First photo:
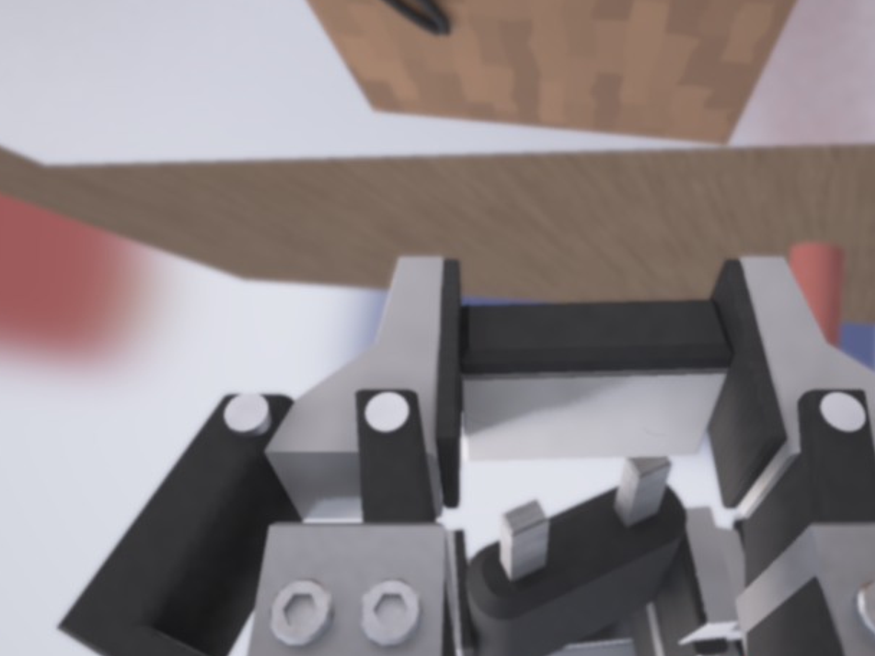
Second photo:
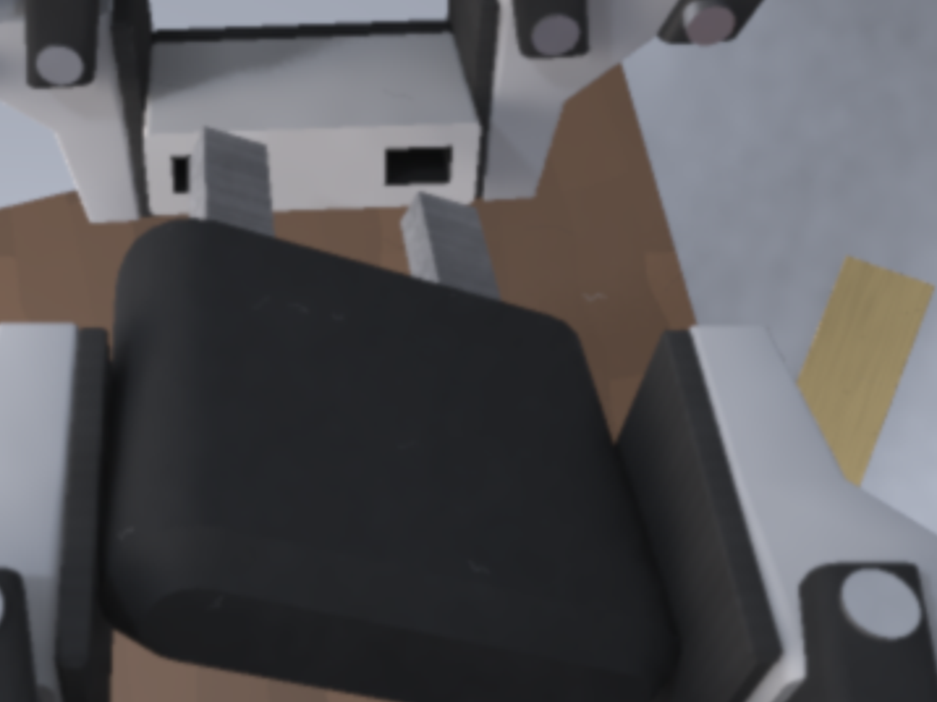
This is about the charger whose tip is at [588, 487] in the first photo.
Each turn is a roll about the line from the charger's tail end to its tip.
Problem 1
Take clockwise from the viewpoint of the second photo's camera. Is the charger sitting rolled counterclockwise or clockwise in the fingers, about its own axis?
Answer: Clockwise
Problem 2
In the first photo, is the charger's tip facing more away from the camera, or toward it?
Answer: Toward
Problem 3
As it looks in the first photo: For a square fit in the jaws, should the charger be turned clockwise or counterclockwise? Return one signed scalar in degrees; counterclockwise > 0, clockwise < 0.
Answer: -19
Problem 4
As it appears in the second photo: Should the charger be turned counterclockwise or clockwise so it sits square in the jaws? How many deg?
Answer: Counterclockwise, 19°
